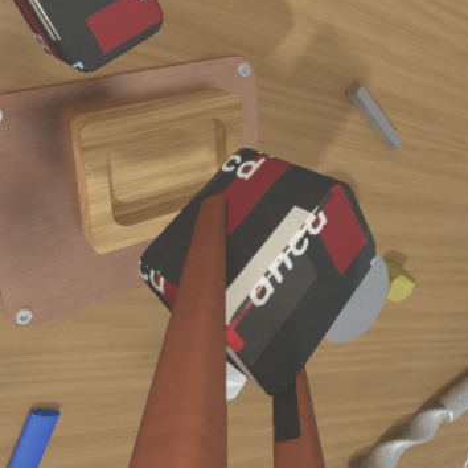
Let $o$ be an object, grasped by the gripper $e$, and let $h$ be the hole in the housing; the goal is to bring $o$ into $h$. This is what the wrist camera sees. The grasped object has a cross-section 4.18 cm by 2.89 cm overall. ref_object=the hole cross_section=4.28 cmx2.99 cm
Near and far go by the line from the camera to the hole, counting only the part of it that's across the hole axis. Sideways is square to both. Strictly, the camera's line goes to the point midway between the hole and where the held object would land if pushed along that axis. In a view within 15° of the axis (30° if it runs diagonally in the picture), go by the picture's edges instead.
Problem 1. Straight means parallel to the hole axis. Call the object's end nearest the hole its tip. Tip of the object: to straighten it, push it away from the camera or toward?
Away

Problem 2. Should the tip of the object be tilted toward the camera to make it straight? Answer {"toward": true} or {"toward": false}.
{"toward": false}

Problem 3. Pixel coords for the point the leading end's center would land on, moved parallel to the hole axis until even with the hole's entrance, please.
(147, 177)

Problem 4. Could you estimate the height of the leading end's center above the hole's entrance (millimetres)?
45

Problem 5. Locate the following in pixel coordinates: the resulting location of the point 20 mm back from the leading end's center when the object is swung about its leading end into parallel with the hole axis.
(259, 269)

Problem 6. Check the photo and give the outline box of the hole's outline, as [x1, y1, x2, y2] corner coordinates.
[104, 114, 229, 230]

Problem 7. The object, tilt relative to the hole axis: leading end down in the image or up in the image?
Down

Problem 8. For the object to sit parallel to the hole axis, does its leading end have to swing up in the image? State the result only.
Yes

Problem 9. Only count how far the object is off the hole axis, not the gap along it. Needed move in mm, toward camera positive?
-6 mm

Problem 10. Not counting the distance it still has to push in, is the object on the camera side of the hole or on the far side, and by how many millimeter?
On the camera side, 6 mm.

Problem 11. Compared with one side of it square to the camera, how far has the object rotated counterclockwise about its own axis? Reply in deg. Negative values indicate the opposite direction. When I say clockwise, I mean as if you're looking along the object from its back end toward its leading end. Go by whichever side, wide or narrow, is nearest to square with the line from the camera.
-19

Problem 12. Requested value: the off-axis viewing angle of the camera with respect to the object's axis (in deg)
46

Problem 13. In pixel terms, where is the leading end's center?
(216, 233)

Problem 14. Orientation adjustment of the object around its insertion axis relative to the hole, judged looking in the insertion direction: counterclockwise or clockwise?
clockwise

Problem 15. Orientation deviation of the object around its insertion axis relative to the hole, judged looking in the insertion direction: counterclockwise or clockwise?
counterclockwise

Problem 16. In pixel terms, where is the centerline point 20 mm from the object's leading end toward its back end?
(271, 264)
